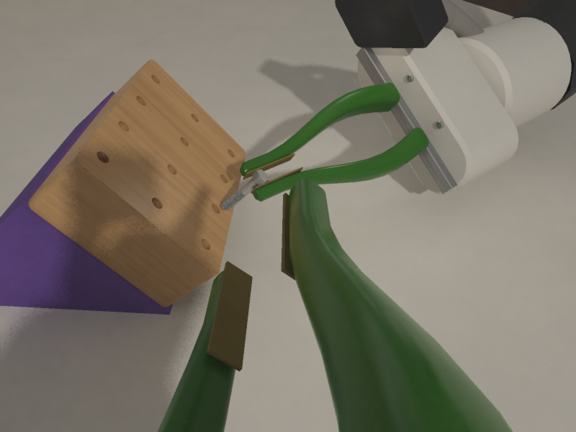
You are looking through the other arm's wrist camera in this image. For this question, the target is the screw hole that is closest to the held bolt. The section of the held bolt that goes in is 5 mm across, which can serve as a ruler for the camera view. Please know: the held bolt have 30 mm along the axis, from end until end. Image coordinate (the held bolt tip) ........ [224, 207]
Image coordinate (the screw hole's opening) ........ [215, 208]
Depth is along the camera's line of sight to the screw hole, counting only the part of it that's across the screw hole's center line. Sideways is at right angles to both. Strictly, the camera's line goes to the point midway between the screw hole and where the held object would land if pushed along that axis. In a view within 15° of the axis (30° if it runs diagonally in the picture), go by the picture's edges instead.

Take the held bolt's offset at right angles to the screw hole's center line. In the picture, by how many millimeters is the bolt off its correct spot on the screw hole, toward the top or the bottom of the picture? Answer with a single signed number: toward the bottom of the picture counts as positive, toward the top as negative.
+2.4 mm

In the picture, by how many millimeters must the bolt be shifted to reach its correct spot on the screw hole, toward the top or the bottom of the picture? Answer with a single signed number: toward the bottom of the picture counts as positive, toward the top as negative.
-2.4 mm

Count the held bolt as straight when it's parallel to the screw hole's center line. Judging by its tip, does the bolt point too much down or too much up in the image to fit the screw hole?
down

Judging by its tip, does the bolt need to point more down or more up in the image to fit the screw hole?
up
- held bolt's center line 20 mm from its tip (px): [250, 186]
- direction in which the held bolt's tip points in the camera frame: [-0.73, 0.55, 0.41]
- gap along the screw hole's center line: 5.4 mm
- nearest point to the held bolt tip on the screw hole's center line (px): [222, 203]
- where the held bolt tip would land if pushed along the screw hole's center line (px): [217, 212]
